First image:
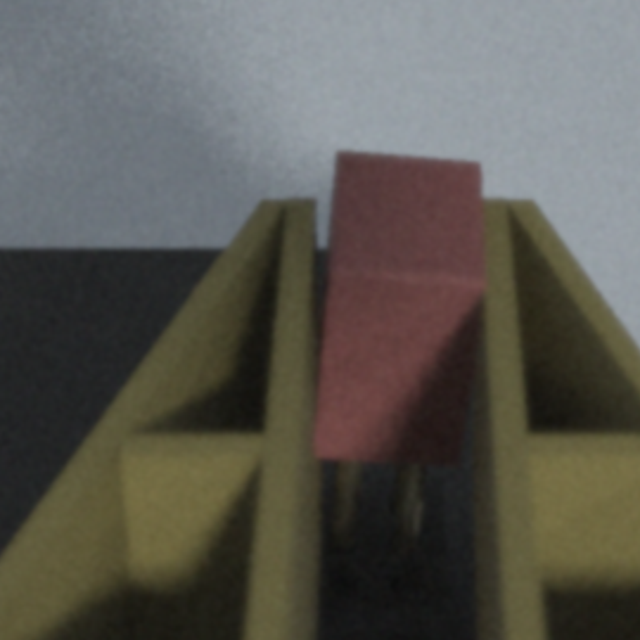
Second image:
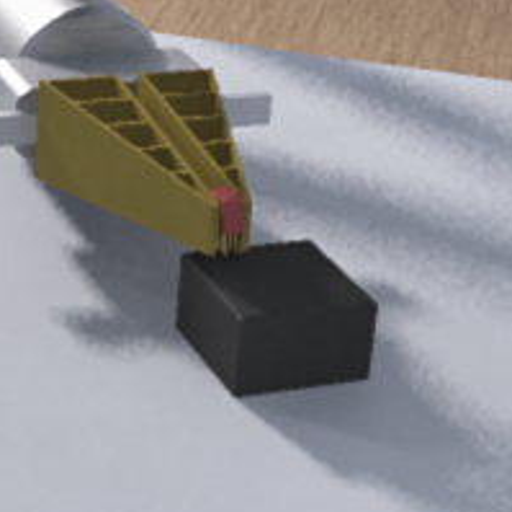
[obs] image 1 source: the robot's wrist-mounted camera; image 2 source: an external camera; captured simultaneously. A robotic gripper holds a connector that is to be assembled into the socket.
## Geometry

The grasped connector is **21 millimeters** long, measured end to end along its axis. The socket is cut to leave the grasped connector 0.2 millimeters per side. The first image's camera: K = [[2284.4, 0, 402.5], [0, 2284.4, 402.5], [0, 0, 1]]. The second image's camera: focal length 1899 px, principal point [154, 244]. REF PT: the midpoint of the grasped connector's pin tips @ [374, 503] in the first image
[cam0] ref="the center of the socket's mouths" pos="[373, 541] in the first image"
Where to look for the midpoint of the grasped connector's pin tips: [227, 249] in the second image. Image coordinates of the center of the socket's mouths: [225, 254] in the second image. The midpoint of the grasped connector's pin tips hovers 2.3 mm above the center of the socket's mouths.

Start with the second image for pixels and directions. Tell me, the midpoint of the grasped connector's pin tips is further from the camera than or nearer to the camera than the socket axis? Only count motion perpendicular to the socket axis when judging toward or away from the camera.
Nearer
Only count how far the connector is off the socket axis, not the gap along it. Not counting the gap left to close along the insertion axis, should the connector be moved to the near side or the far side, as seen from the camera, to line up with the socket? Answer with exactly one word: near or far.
far
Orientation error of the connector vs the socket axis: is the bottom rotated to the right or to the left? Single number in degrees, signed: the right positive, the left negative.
6
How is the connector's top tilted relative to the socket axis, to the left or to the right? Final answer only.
Left
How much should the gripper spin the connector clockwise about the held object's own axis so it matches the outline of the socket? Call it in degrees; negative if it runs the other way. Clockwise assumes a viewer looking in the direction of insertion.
0
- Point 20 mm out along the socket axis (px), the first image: [370, 256]
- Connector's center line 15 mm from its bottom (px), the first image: [399, 297]
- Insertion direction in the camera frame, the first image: [0.00, 0.80, 0.60]
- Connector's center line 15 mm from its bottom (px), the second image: [226, 209]
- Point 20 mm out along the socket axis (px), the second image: [230, 200]
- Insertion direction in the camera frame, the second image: [-0.07, 0.90, 0.42]
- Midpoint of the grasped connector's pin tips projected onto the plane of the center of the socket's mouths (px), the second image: [226, 255]
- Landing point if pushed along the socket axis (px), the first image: [374, 533]
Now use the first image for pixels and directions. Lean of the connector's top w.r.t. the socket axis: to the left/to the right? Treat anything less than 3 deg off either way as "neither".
Right
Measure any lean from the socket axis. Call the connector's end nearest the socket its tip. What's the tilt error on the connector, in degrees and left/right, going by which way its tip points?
6° left
